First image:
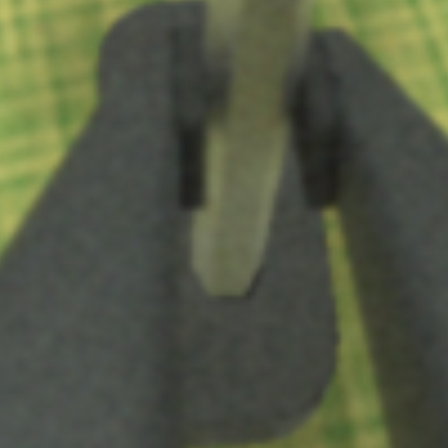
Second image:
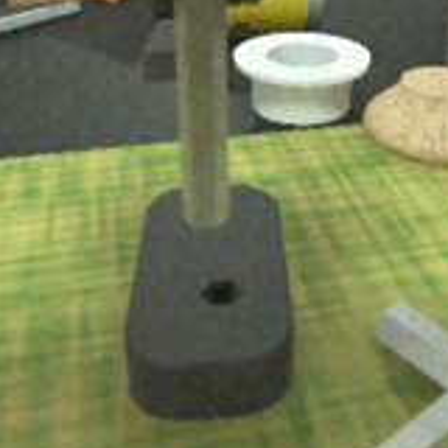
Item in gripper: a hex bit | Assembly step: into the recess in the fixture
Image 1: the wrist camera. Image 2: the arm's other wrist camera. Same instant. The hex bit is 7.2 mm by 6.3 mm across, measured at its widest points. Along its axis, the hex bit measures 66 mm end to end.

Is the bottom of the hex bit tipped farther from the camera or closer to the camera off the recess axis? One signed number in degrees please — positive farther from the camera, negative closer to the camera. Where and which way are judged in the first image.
0
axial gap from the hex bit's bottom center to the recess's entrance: 18.3 mm
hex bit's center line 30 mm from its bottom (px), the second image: [201, 38]
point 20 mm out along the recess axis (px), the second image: [219, 192]

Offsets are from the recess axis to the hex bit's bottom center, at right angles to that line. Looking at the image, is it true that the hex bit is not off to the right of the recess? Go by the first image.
Yes

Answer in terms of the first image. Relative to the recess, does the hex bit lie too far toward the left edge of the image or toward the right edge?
It lies too far toward the left edge.
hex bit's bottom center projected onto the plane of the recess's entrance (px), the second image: [209, 313]
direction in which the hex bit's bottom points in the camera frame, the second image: [-0.03, 0.93, 0.37]
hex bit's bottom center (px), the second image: [206, 219]
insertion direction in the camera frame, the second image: [-0.03, 0.93, 0.37]
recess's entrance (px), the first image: [232, 270]

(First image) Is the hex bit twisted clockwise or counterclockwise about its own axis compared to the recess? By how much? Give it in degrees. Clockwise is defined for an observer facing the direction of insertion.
clockwise, 3°
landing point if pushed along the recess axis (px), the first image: [218, 316]
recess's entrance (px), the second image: [221, 292]

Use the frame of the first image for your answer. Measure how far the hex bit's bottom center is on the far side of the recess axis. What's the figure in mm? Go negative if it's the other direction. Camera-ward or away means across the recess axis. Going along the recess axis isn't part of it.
-5.6

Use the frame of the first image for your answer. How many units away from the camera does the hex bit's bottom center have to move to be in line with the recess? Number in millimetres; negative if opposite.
+5.6
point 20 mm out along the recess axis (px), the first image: [241, 209]
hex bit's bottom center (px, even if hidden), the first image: [225, 266]
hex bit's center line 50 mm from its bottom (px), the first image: [257, 38]

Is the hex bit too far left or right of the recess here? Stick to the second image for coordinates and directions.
left

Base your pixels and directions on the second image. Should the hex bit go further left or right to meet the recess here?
right
